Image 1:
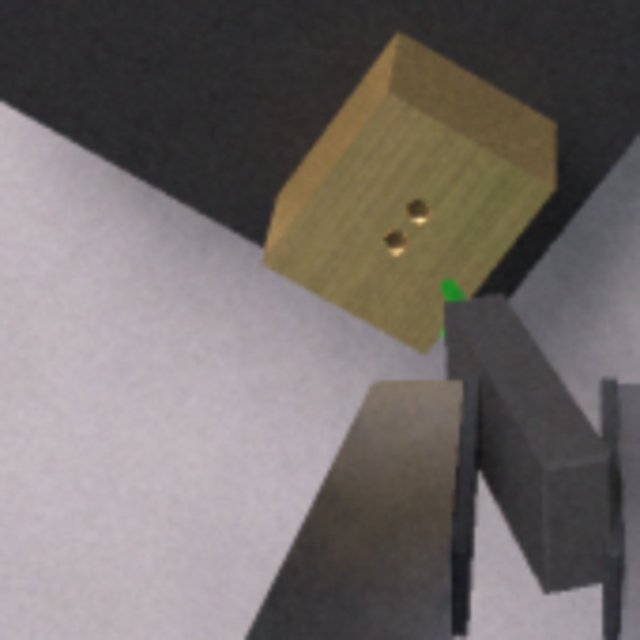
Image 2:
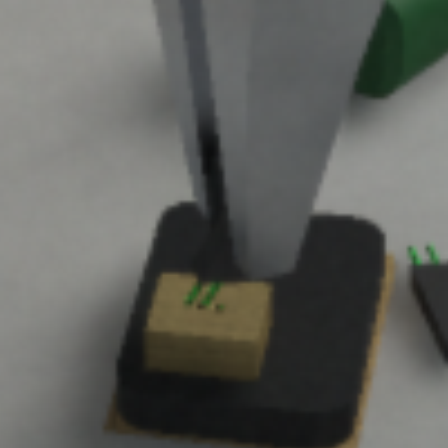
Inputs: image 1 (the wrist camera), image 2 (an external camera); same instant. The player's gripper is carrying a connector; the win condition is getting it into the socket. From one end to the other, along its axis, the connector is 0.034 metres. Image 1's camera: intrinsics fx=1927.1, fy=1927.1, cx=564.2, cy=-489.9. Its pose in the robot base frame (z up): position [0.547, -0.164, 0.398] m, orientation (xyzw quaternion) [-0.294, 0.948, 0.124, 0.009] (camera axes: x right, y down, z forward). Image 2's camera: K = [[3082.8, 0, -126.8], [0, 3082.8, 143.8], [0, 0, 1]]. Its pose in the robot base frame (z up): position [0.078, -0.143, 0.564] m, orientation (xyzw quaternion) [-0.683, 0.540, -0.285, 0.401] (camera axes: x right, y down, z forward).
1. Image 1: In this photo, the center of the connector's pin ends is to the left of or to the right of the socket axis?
right
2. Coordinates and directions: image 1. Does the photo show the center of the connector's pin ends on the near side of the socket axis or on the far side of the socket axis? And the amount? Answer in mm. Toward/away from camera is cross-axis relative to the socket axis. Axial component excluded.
far side, 3.4 mm
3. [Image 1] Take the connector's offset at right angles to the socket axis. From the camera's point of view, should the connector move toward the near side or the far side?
Toward the near side.
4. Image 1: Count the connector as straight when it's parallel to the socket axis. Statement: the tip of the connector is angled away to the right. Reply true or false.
false
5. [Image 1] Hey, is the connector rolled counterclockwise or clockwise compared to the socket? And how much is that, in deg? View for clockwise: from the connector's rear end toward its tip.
counterclockwise, 33°
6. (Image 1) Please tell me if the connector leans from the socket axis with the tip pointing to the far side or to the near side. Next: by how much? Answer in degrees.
far side, 19°
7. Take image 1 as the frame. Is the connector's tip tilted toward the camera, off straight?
No.
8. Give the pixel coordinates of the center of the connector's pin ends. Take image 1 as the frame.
(449, 308)
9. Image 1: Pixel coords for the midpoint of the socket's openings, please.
(406, 226)
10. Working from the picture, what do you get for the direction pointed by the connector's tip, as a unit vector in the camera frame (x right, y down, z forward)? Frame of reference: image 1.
[-0.29, 0.01, 0.96]
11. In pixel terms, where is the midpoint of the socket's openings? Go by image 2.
(208, 306)
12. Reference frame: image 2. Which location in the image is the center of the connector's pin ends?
(196, 303)
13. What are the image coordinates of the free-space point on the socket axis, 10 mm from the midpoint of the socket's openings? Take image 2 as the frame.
(208, 261)
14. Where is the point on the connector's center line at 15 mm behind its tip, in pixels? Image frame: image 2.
(230, 249)
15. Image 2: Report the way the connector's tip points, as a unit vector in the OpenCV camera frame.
[-0.30, 0.64, 0.71]
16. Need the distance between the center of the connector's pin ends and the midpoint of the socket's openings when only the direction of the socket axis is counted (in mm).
4.9 mm
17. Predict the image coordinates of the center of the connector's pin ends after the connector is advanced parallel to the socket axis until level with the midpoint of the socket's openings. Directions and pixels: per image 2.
(197, 325)
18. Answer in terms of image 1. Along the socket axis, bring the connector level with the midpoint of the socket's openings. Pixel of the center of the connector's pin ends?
(453, 267)
